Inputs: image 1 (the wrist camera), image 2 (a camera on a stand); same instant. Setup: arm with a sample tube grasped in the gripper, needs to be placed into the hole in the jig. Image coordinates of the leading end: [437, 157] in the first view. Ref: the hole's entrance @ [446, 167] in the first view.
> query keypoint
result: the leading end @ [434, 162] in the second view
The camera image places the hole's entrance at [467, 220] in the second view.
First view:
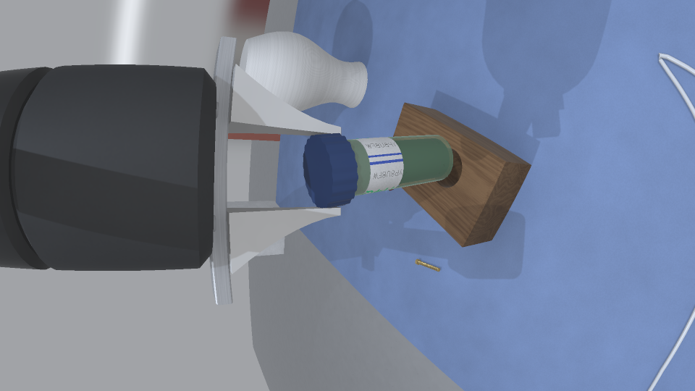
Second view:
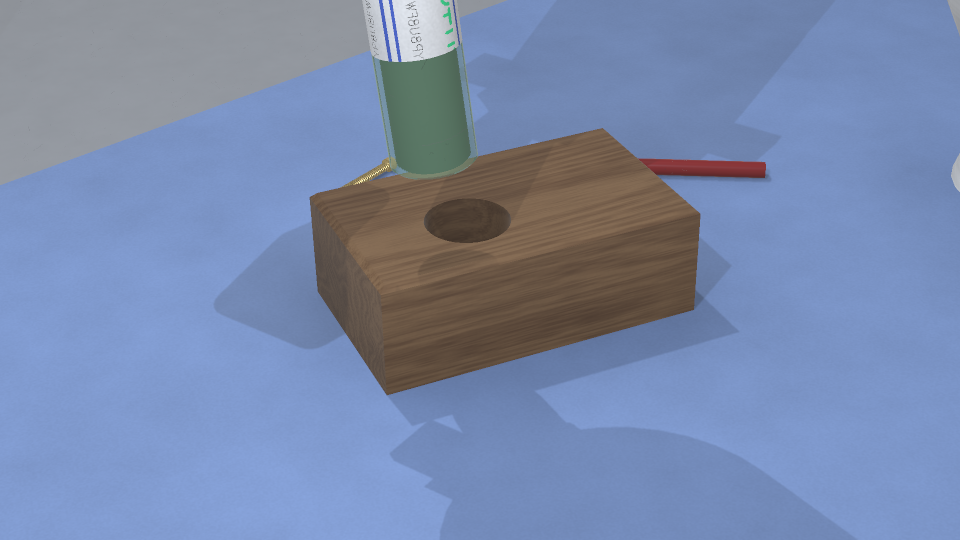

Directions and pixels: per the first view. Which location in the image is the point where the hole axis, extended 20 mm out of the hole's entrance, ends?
[423, 166]
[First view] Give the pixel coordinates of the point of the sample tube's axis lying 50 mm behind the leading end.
[350, 167]
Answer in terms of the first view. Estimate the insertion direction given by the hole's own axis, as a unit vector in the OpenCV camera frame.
[0.87, 0.00, 0.49]
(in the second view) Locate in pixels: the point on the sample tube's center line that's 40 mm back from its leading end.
[411, 14]
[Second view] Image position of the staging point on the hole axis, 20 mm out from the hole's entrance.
[465, 155]
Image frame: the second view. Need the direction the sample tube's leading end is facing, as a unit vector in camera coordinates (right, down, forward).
[0.13, 0.88, 0.46]
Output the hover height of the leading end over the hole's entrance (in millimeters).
27.0 mm
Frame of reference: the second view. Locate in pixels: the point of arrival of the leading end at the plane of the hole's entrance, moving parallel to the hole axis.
[437, 252]
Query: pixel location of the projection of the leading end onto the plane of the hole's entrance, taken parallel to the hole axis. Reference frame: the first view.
[470, 160]
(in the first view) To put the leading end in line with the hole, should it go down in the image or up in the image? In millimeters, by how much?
down, 5.1 mm
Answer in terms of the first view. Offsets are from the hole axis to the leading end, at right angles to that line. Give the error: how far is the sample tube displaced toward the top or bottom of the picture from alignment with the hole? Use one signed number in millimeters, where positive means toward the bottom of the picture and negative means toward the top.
-5.1 mm
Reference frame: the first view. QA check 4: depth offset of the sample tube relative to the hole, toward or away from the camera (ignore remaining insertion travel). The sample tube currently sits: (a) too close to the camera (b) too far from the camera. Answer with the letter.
a
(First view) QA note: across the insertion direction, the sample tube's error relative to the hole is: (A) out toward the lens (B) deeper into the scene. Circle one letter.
A
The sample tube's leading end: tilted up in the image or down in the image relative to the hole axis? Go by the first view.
up
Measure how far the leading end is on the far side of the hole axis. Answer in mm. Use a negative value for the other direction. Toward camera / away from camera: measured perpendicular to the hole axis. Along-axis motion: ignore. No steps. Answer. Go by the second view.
-16.2
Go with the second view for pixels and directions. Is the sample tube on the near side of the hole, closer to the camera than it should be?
Yes
